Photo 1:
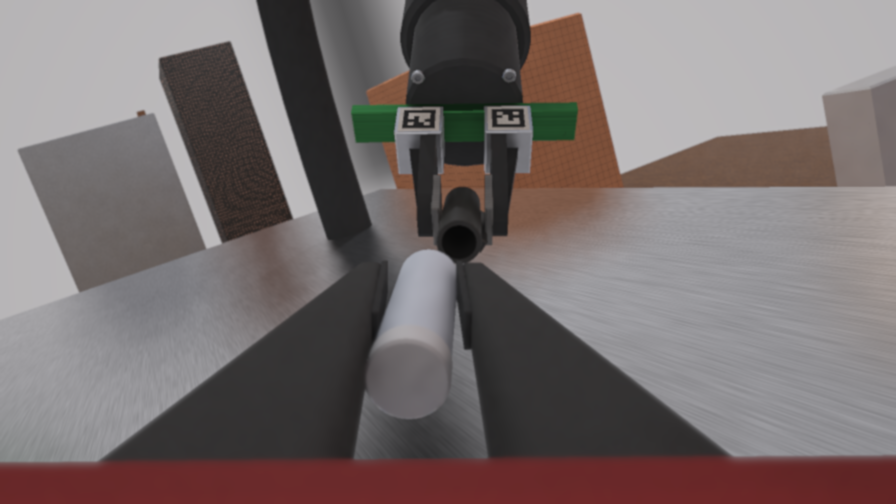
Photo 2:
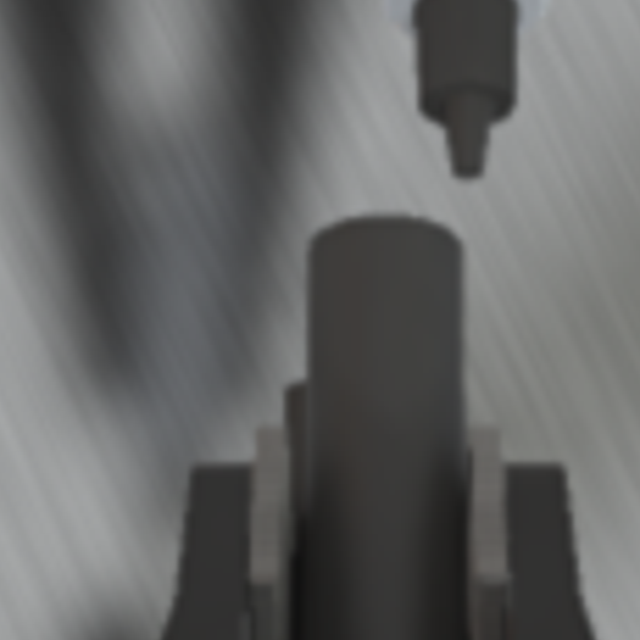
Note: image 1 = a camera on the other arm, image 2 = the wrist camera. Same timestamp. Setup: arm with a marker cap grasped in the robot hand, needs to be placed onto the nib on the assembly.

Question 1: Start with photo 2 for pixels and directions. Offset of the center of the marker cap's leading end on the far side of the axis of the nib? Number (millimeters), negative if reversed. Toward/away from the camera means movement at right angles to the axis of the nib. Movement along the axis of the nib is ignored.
-2.9
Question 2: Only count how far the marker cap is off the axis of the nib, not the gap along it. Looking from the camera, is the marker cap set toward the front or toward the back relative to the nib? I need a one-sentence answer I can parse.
It is set toward the front.
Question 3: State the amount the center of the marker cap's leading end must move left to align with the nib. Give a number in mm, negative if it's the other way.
-7.2
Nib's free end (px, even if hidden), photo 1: (432, 259)
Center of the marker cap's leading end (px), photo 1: (459, 242)
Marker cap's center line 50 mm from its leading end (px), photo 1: (462, 207)
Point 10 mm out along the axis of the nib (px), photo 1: (434, 249)
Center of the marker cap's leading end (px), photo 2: (385, 246)
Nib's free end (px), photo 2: (467, 173)
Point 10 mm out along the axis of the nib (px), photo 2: (469, 277)
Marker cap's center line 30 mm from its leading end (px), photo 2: (386, 582)
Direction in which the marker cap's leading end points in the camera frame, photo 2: [0.00, -0.96, 0.26]
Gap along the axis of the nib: 8.3 mm
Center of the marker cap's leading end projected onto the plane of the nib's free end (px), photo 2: (385, 158)
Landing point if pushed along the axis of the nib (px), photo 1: (458, 249)
